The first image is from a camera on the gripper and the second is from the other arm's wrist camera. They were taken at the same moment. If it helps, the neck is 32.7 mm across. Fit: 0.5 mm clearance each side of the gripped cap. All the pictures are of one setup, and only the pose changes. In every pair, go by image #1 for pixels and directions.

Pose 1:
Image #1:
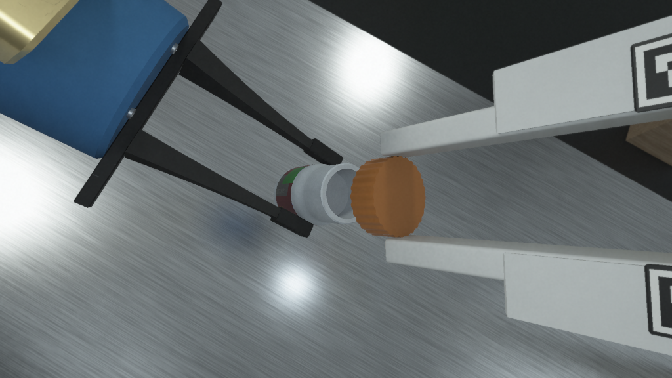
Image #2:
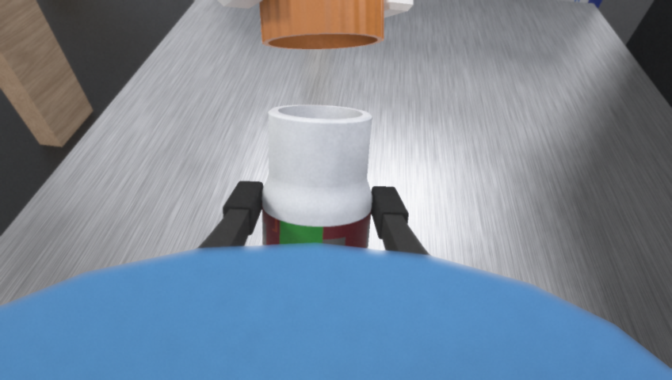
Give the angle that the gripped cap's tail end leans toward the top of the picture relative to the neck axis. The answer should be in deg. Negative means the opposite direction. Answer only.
1
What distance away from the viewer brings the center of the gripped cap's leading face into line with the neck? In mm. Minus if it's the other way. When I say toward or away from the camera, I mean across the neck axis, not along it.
-4
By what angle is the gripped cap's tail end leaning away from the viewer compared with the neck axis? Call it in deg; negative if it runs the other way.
8

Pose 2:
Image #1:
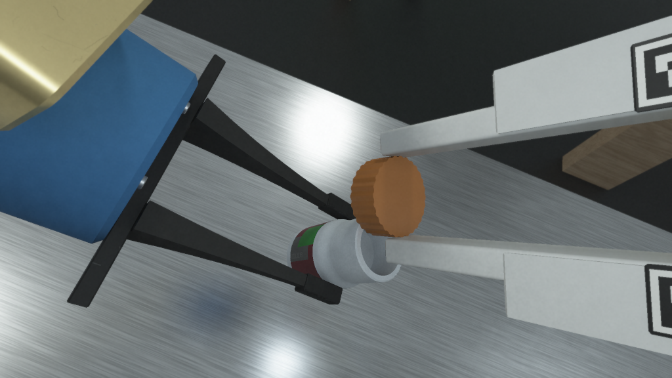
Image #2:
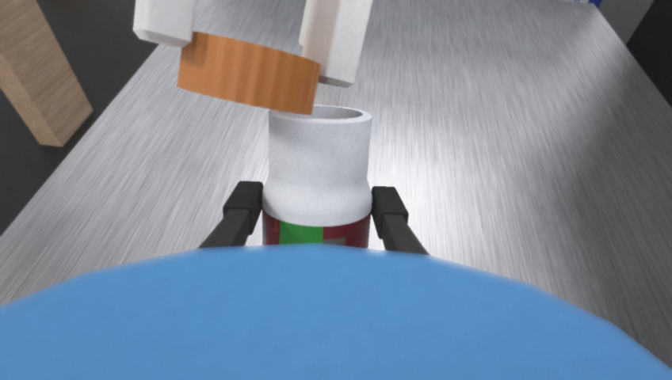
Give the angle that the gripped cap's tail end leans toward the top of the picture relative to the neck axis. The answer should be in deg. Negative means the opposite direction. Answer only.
-11
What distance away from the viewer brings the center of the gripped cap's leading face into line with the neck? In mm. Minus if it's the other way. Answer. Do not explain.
-3

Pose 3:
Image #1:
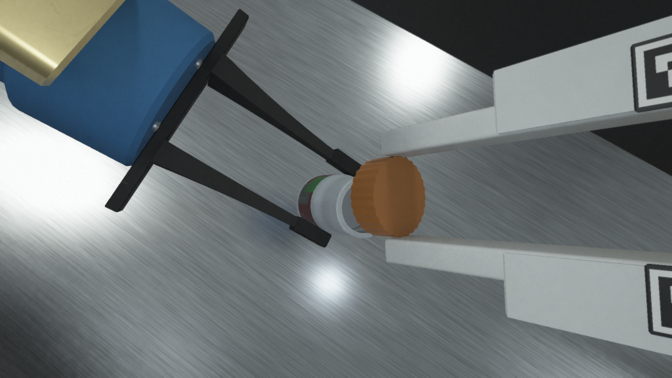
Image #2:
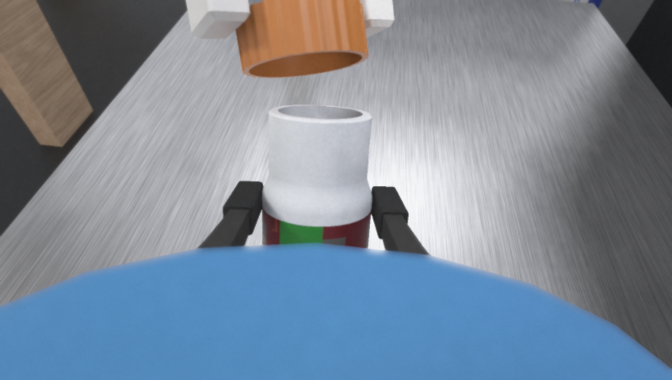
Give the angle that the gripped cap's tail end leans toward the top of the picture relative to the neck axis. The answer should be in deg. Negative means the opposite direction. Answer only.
4
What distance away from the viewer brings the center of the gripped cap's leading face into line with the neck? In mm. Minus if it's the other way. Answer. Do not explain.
1
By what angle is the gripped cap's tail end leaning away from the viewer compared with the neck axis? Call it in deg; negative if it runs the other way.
15

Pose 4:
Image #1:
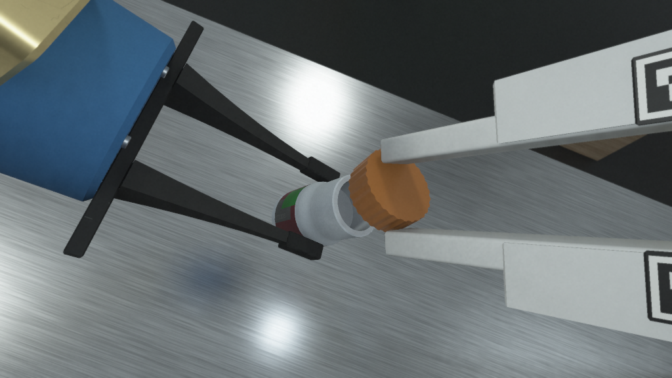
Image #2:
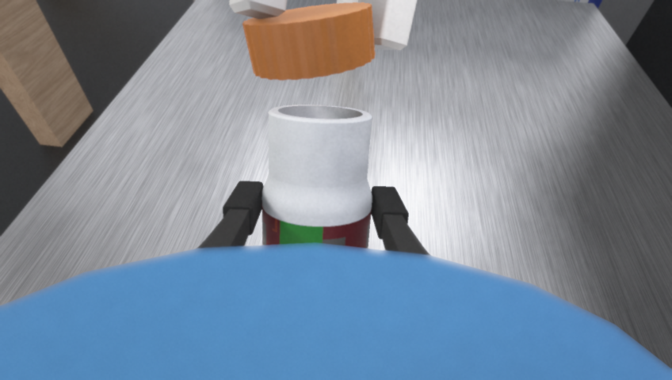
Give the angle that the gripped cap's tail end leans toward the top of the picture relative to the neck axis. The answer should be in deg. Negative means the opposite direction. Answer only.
14
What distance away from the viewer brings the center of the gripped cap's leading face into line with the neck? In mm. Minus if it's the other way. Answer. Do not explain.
-2
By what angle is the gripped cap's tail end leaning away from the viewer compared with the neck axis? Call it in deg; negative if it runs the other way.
-3

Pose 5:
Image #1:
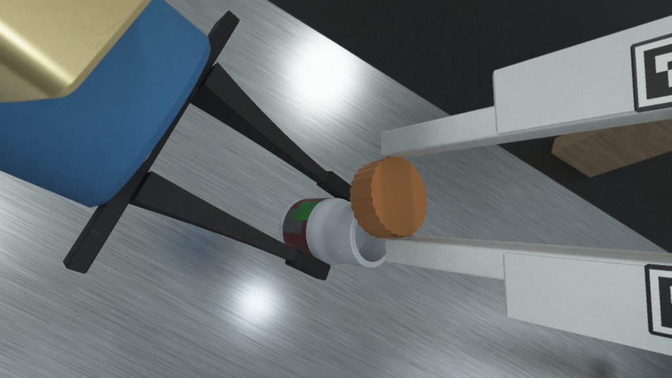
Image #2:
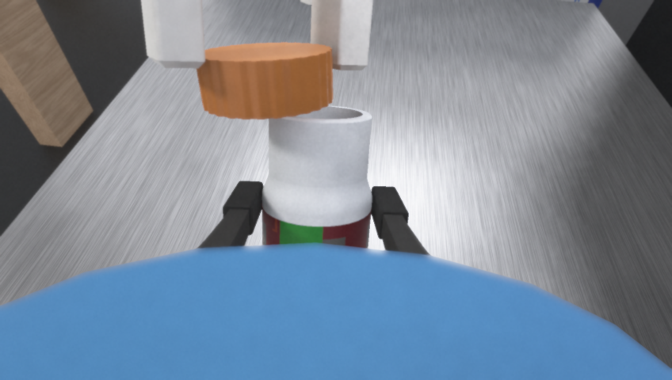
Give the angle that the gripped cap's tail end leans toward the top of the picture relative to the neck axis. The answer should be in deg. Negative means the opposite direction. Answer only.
7
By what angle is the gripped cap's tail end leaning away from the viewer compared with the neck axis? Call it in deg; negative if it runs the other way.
-5

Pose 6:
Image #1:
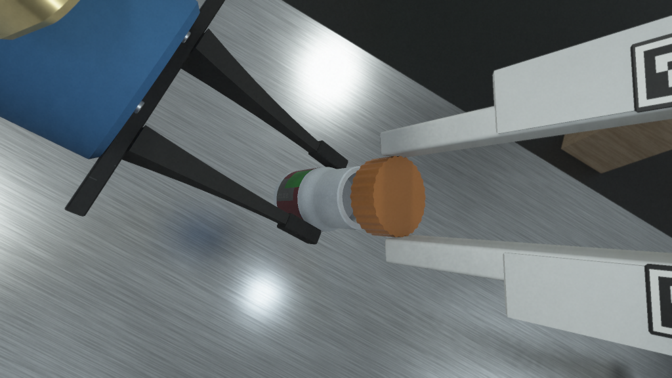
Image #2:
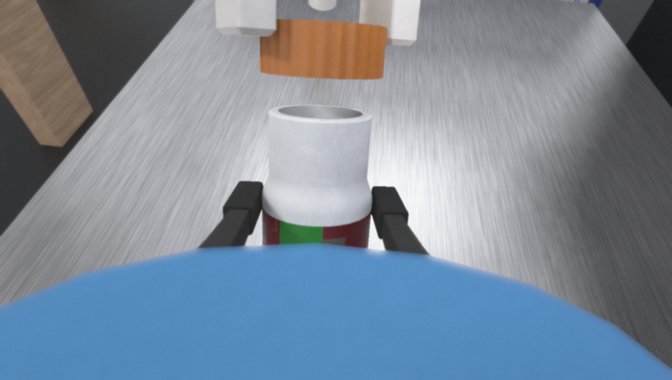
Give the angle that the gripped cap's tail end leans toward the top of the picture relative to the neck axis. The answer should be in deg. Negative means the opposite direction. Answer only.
0
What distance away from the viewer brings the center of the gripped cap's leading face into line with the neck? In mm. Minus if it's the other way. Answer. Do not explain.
0
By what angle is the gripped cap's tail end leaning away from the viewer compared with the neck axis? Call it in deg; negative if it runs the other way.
0
